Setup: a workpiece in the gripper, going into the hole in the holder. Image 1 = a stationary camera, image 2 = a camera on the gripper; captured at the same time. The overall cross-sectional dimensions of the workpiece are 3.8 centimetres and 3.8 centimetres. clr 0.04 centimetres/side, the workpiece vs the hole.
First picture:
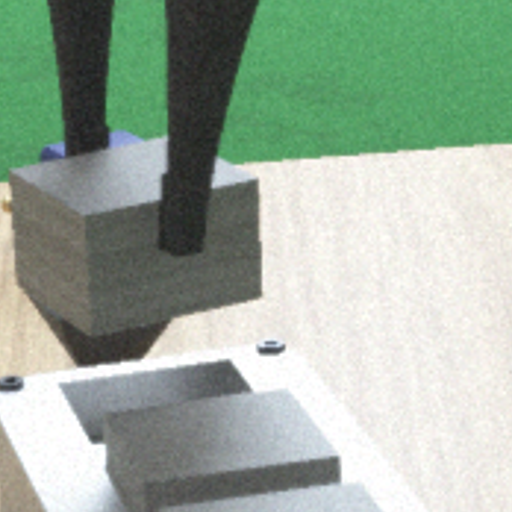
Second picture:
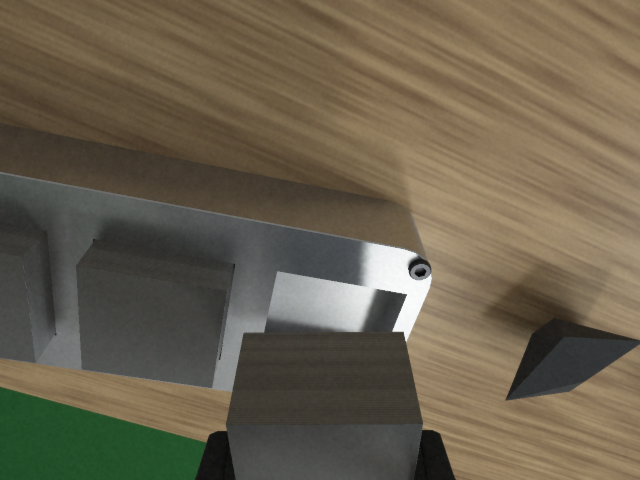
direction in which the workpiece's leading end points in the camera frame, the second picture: [0.00, -0.53, 0.85]
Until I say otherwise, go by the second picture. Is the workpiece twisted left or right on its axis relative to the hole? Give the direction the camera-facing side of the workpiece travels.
left
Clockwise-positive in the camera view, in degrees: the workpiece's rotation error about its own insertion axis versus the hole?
-13°
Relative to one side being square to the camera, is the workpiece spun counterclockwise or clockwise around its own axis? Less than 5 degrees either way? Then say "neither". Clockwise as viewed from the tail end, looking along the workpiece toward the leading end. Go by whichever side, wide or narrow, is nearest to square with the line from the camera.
neither
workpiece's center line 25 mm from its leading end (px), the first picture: x=131, y=176
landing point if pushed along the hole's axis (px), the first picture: x=143, y=408
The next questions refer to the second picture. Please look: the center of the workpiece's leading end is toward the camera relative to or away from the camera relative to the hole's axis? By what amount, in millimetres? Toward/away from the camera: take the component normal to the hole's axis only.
toward, 5.3 mm
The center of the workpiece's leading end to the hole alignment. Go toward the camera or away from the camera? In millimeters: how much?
away, 5.3 mm
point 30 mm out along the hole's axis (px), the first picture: x=155, y=266
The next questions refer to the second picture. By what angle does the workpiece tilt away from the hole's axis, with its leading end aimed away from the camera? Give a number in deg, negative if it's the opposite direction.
0
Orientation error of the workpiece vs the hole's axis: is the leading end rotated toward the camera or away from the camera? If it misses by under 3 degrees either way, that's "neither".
neither
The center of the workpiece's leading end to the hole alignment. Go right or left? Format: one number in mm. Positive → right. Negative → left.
1.5
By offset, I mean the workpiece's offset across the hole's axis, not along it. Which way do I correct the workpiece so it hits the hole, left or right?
right
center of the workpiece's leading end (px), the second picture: x=324, y=386
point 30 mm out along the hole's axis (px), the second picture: x=330, y=412
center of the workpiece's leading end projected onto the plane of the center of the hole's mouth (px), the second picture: x=322, y=318
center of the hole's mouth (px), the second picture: x=328, y=331
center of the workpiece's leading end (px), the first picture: x=136, y=292
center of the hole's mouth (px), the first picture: x=162, y=400
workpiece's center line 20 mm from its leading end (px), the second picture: x=324, y=457
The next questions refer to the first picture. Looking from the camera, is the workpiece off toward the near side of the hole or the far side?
Near side
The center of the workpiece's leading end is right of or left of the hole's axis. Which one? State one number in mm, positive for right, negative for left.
-4.1
